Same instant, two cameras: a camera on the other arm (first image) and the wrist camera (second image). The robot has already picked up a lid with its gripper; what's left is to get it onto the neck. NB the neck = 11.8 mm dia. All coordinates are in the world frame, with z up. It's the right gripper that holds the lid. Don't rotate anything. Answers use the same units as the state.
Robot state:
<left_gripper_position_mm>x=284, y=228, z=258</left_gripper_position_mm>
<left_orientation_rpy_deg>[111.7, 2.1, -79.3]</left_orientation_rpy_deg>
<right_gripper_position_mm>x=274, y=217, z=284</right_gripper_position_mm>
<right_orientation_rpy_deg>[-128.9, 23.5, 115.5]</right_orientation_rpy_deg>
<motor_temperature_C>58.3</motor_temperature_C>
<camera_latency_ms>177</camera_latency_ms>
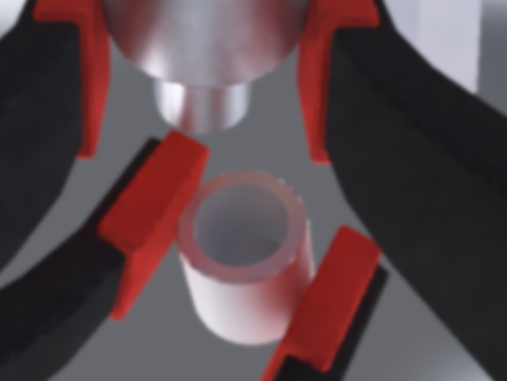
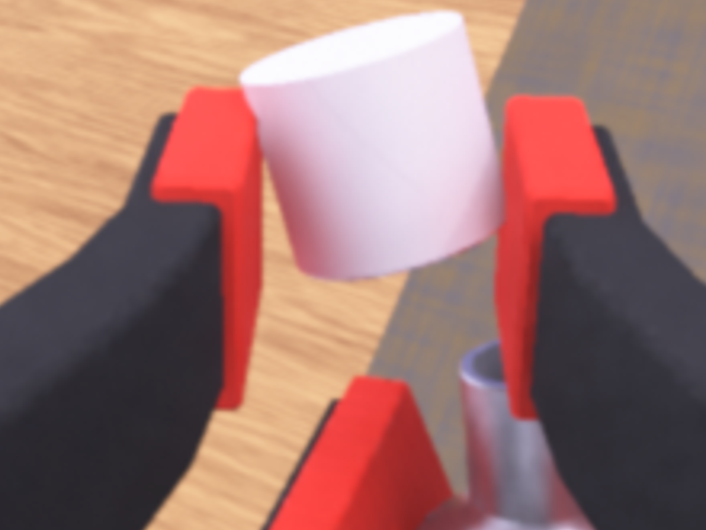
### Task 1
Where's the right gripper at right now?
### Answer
x=274, y=217, z=284
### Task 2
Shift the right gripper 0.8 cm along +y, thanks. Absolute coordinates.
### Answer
x=274, y=225, z=284
